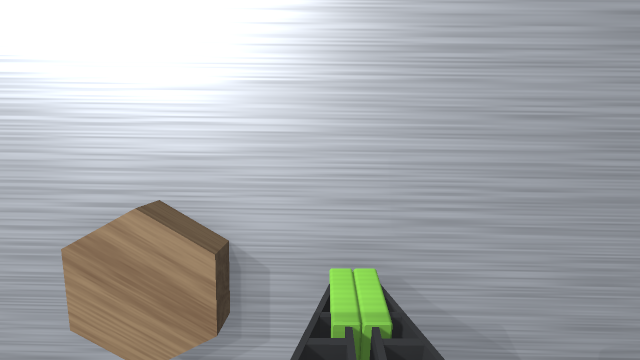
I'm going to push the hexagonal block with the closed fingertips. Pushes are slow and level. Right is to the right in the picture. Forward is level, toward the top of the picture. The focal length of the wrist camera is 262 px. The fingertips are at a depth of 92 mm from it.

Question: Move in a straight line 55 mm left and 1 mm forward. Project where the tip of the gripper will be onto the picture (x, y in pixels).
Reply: [194, 285]

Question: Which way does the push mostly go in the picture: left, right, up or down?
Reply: left

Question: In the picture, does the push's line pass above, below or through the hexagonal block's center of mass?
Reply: Through it

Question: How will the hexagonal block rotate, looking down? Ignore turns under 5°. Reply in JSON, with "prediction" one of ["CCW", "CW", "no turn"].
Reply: {"prediction": "no turn"}

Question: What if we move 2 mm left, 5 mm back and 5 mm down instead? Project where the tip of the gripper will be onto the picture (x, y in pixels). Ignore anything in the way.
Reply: [345, 296]
